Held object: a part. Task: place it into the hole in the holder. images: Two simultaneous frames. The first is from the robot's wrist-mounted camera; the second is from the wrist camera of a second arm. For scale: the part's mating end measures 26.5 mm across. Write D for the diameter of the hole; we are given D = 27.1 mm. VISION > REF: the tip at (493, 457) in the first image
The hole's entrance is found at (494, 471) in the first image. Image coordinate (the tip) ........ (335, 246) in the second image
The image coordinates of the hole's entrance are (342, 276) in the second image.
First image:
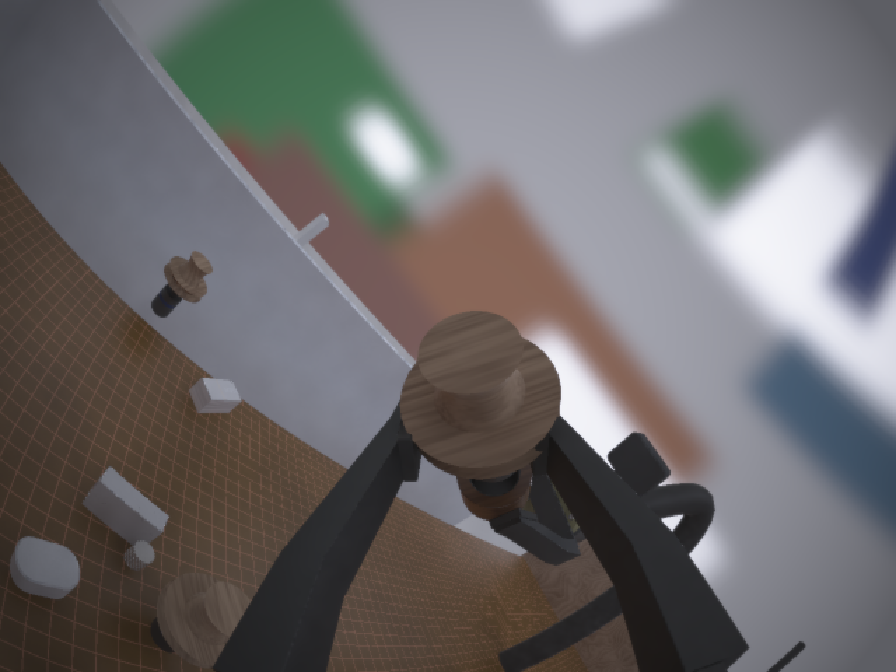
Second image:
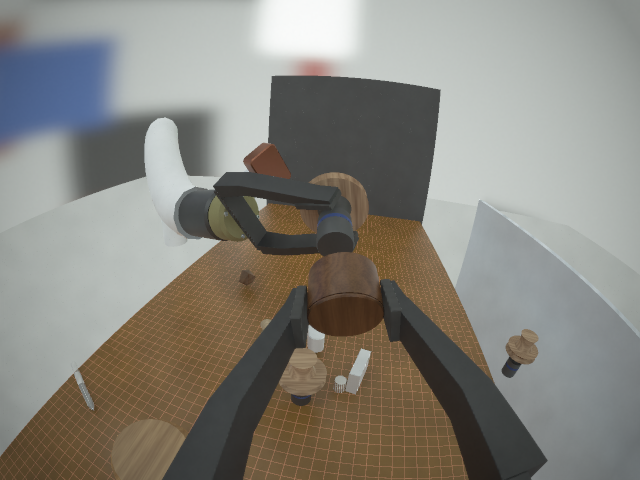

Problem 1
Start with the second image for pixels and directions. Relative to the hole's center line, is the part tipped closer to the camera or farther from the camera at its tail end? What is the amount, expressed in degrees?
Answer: 3° farther
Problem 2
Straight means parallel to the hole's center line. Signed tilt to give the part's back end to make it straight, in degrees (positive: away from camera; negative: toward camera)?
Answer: -3°
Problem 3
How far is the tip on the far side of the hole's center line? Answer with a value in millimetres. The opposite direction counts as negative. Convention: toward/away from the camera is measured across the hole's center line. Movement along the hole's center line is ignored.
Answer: 1.0
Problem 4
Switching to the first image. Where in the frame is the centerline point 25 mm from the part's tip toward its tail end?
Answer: (488, 434)
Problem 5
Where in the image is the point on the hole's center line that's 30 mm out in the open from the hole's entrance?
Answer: (493, 449)
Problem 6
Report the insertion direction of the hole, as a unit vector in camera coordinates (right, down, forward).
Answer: [0.13, 0.66, 0.74]
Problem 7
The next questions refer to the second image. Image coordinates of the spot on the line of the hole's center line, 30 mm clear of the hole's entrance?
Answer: (340, 243)
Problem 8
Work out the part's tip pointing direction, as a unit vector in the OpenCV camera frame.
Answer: [-0.03, 0.62, -0.79]
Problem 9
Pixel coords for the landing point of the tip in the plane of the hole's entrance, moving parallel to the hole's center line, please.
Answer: (337, 277)
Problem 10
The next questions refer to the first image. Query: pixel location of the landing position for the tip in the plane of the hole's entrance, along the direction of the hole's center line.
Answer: (494, 477)
